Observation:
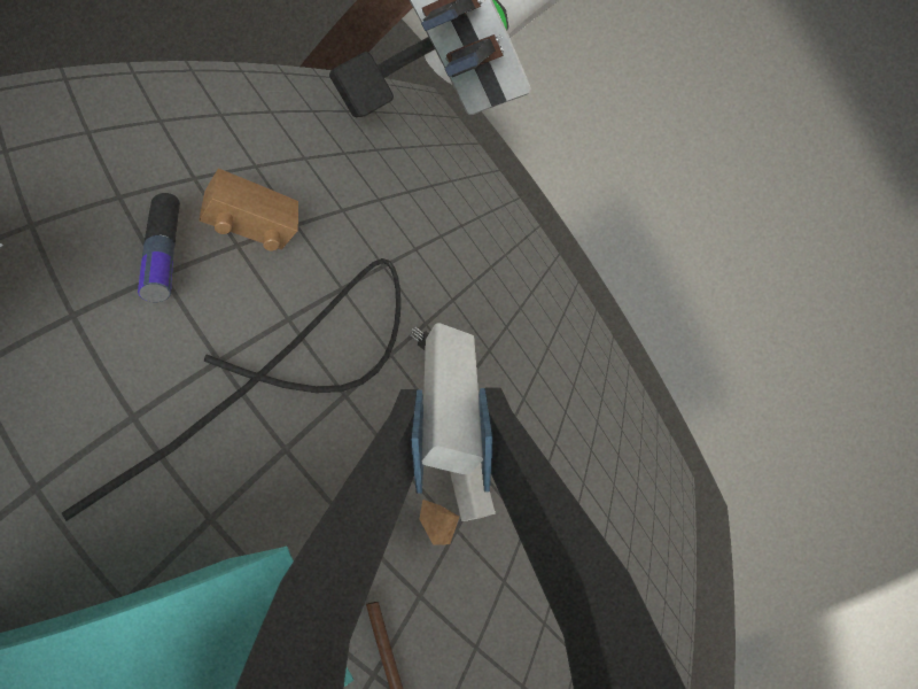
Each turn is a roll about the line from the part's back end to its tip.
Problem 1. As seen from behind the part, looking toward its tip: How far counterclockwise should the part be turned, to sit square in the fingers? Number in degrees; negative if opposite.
27

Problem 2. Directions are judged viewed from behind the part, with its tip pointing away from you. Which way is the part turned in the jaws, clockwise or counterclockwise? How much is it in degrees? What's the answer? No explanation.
clockwise, 27°

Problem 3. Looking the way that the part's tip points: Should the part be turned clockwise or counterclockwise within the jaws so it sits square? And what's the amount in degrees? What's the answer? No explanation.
counterclockwise, 27°
